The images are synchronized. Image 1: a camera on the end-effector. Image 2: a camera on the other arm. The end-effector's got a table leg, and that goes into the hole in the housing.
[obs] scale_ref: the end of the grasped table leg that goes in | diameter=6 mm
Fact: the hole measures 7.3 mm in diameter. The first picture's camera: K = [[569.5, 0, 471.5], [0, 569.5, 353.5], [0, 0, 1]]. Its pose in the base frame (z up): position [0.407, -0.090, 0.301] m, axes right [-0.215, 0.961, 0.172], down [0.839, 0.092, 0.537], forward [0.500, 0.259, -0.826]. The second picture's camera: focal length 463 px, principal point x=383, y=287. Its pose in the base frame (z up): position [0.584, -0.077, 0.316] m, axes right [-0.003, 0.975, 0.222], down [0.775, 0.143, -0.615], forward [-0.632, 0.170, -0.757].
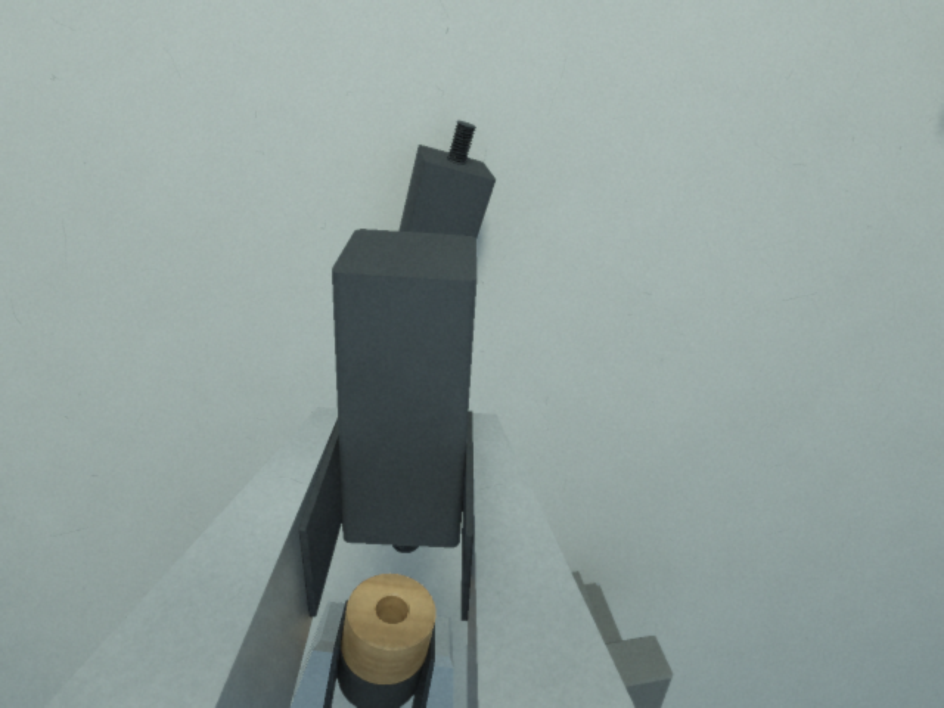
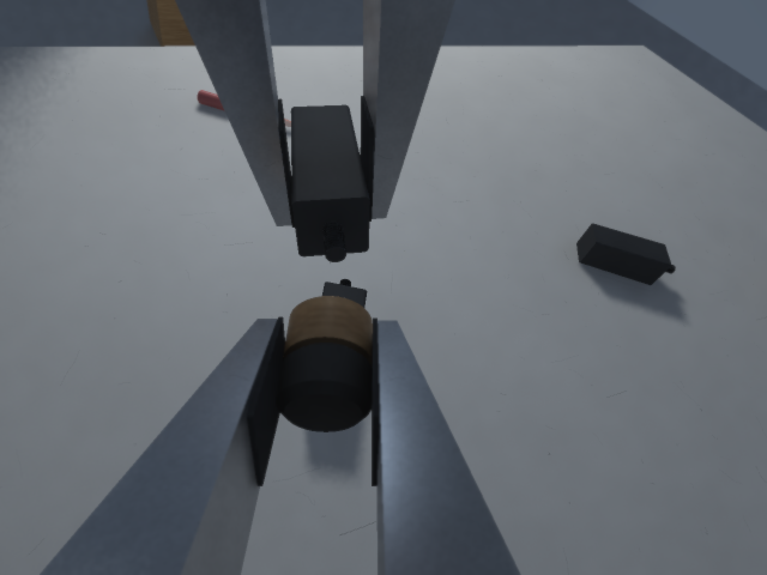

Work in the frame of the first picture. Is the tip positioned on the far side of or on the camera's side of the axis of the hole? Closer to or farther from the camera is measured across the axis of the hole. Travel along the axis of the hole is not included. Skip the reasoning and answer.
Camera's side
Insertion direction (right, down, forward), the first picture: [-0.20, 0.88, 0.44]
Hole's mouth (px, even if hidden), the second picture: x=331, y=322
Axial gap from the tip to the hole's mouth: 22 mm
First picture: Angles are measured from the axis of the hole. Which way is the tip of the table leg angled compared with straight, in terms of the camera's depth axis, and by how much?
Away from the camera, 3°
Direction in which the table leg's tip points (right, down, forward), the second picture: [0.15, 0.75, -0.64]
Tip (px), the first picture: x=406, y=542
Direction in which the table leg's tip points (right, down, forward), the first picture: [-0.07, 0.87, 0.49]
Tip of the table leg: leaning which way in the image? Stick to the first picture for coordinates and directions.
Right
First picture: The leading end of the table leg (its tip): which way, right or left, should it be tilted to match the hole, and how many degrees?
Left, 8°
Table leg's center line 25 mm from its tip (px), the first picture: x=407, y=444
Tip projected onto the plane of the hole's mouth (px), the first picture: x=391, y=614
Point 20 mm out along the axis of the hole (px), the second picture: x=335, y=264
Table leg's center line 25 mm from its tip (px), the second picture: x=329, y=196
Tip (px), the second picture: x=335, y=255
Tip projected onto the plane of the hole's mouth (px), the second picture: x=330, y=317
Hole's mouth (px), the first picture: x=392, y=608
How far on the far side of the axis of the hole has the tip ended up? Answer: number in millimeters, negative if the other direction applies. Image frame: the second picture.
-2
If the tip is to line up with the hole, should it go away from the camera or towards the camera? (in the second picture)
Away
